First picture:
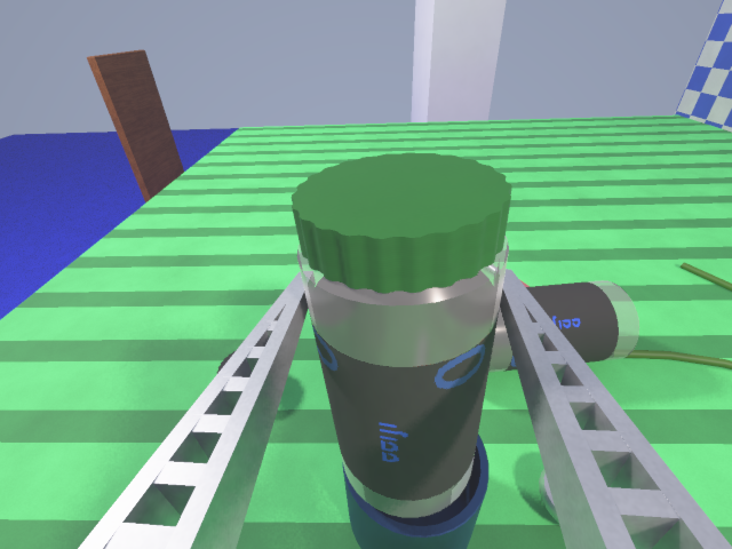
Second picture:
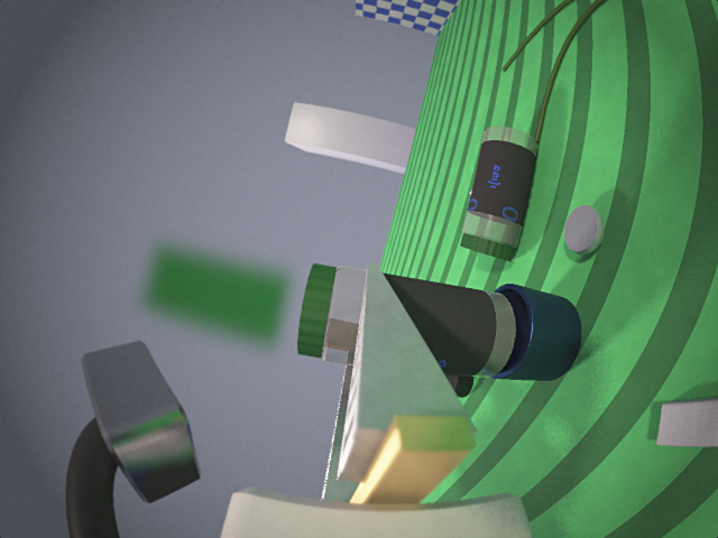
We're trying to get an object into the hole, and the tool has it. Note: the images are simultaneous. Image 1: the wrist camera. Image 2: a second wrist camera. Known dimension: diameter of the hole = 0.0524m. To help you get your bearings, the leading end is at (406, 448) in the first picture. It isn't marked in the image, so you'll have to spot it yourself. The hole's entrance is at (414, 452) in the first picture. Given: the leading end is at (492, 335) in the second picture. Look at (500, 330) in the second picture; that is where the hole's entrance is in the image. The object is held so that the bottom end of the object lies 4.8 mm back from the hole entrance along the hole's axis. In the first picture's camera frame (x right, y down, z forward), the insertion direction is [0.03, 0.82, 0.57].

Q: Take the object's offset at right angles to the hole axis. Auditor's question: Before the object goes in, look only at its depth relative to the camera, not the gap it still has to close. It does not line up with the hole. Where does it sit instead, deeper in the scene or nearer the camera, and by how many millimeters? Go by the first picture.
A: Nearer the camera, 1.2 mm
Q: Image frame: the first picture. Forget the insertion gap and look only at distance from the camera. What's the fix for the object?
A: Move it away from the camera.
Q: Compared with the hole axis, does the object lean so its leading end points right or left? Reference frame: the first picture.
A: right
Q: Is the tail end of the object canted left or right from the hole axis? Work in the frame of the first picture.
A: left
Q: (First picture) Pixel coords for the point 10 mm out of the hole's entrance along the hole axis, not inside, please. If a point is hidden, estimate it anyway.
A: (415, 439)
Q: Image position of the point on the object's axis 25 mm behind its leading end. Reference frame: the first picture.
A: (405, 410)
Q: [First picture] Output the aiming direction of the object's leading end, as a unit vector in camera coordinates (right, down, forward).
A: [0.08, 0.82, 0.57]
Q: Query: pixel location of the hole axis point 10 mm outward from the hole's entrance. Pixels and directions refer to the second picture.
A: (487, 328)
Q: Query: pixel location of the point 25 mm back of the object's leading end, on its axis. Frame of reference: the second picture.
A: (456, 331)
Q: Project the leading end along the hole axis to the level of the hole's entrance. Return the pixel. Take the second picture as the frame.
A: (498, 336)
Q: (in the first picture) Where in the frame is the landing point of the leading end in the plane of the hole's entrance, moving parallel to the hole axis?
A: (405, 454)
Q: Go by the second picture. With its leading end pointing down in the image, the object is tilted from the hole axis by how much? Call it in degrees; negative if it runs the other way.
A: -3
